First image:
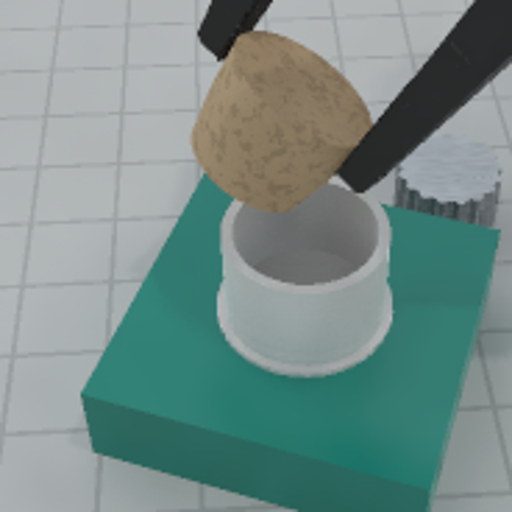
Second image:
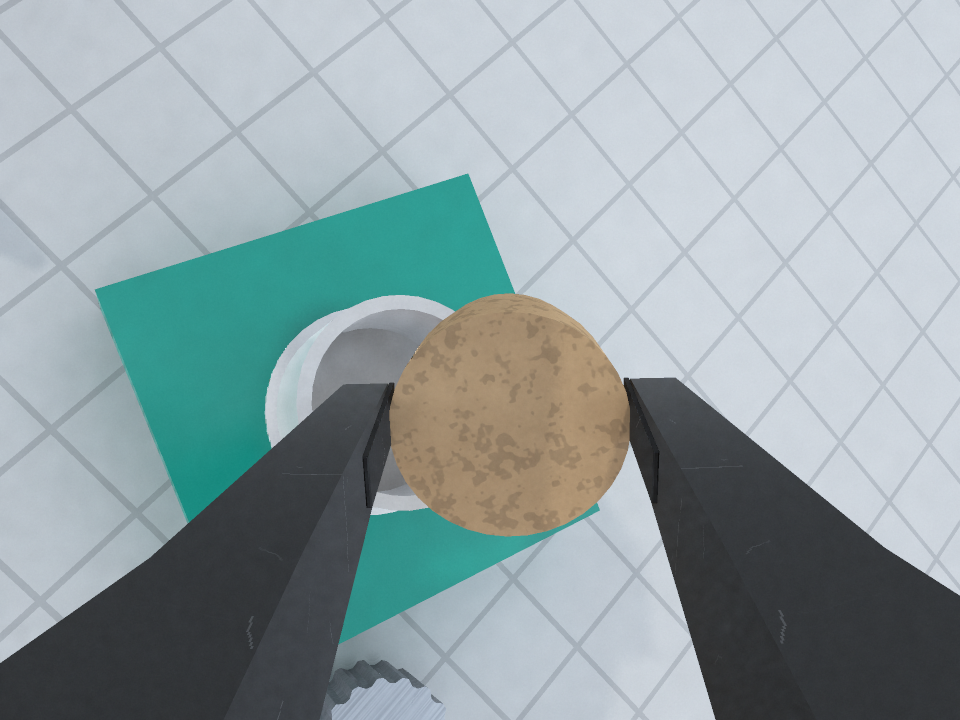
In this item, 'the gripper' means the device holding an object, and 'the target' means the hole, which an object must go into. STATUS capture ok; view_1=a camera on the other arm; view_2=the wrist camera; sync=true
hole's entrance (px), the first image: (305, 230)
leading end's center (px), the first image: (246, 165)
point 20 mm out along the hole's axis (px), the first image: (306, 161)
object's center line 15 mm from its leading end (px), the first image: (284, 114)
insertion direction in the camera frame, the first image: [0.00, 0.70, 0.71]
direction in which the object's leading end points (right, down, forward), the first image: [-0.54, 0.66, 0.53]
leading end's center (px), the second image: (508, 375)
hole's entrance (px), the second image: (405, 401)
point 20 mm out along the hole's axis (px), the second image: (442, 392)
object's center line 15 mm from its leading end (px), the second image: (509, 408)
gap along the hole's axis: 13.5 mm
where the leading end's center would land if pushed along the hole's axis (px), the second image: (478, 382)
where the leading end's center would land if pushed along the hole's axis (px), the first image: (248, 210)
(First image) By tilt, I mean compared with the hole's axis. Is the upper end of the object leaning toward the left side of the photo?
No
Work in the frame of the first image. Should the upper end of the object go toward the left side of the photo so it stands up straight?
Yes
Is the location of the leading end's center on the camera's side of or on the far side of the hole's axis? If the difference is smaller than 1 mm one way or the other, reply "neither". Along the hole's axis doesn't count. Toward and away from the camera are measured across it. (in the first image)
far side
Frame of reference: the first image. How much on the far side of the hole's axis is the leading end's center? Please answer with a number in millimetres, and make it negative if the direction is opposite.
6.3
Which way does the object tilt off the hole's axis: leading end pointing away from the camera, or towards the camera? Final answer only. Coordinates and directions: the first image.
towards
